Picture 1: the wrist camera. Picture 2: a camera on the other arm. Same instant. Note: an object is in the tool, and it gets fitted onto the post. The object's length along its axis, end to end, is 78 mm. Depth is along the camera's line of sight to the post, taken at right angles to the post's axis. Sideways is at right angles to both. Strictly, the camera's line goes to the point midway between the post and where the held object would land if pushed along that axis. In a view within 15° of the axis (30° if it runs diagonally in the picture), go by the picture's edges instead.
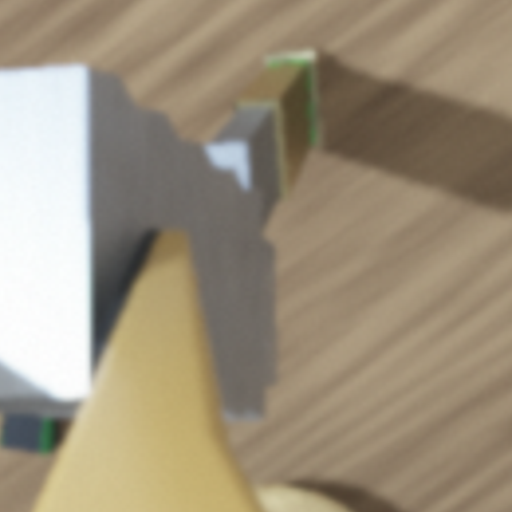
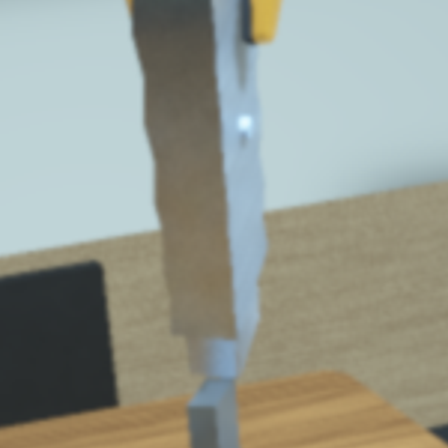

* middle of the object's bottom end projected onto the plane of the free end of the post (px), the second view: (227, 363)
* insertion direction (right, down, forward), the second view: [0.11, 0.93, 0.34]

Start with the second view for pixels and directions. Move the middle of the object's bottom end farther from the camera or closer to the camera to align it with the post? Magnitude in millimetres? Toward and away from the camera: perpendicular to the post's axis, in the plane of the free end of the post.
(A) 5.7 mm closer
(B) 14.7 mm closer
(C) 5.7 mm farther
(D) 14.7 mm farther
B

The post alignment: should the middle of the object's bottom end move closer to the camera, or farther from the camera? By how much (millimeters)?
14.7 mm closer
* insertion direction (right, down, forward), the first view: [0.10, -0.22, 0.97]

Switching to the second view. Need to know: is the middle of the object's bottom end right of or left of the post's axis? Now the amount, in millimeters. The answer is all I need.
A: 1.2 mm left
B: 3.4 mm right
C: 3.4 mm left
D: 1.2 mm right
B
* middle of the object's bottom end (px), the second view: (225, 344)

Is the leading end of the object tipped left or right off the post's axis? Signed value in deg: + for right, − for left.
0.5

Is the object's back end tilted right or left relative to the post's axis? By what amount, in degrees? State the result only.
0.5° left
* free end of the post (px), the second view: (211, 391)
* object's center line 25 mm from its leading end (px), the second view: (217, 240)
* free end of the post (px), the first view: (230, 199)
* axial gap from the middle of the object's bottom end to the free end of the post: 3.9 mm

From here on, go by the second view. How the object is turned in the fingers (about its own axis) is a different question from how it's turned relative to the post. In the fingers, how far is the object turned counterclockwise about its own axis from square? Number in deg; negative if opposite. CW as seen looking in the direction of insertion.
-1.0
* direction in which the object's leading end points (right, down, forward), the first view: [0.21, 0.14, 0.97]
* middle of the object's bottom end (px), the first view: (240, 314)

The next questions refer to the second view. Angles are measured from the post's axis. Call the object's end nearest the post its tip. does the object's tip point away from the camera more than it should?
yes

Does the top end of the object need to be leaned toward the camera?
No
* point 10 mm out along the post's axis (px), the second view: (207, 340)
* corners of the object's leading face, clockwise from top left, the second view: (212, 312), (259, 316), (240, 380), (190, 375)
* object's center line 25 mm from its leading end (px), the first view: (191, 296)
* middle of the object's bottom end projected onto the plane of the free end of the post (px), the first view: (244, 306)

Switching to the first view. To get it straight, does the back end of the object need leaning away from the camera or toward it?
Away from the camera
